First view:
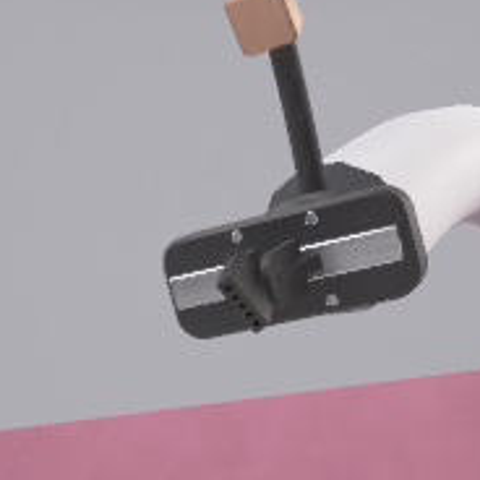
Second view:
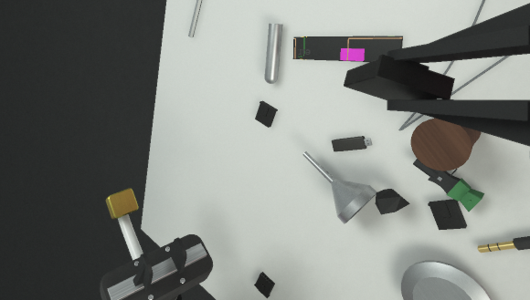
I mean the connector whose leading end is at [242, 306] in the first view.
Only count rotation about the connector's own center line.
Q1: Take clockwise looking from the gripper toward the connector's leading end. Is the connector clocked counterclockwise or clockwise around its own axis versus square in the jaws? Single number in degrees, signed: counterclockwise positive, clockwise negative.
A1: -18
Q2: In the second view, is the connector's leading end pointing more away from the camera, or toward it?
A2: Away
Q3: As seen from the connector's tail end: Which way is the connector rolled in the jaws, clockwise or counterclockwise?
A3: Clockwise
